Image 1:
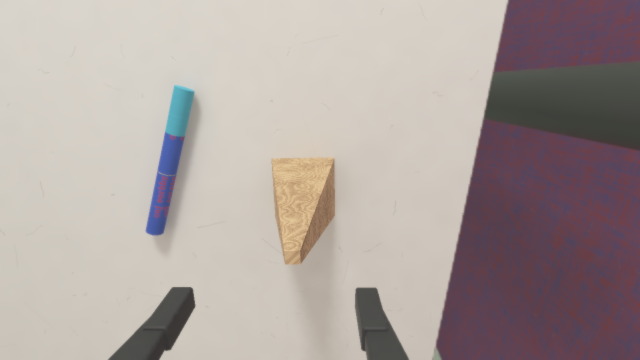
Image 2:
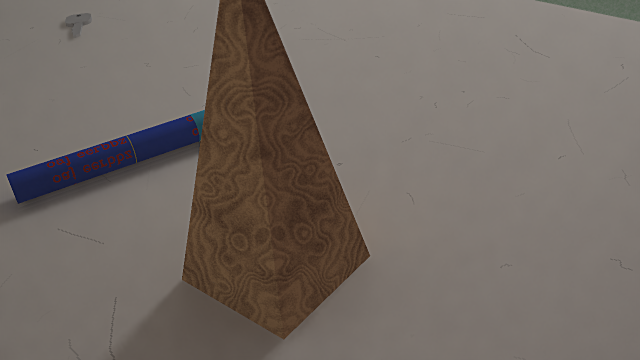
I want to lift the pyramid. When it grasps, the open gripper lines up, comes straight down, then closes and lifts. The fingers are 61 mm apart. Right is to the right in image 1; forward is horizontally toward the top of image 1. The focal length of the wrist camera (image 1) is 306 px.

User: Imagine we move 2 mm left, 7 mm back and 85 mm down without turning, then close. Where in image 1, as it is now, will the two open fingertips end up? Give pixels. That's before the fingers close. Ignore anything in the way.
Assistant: (244, 220) and (338, 220)

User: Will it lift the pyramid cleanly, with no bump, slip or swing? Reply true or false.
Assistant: true

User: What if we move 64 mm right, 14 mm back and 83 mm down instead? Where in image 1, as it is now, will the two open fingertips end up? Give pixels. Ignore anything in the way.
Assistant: (345, 231) and (438, 231)

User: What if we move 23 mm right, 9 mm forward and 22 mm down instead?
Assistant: (264, 246) and (402, 247)
